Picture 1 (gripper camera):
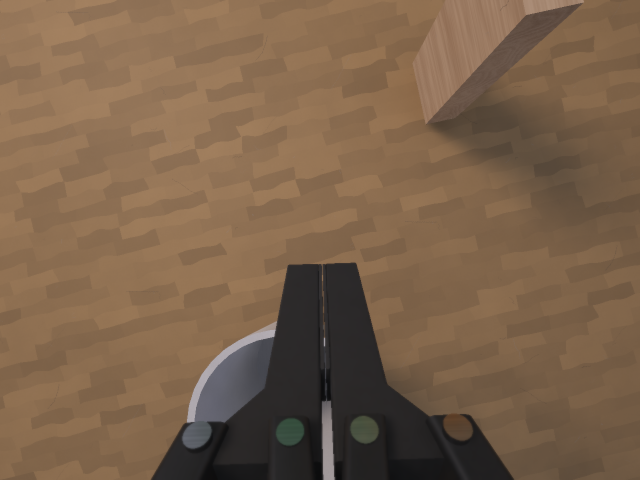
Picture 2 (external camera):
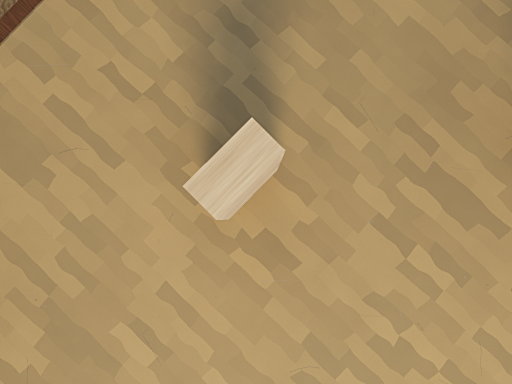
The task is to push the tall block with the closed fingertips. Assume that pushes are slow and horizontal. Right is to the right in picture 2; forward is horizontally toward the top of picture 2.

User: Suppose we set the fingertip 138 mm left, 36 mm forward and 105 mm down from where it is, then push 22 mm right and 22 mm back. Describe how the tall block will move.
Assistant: It slides, and turns clockwise by about 40° (seen from above).
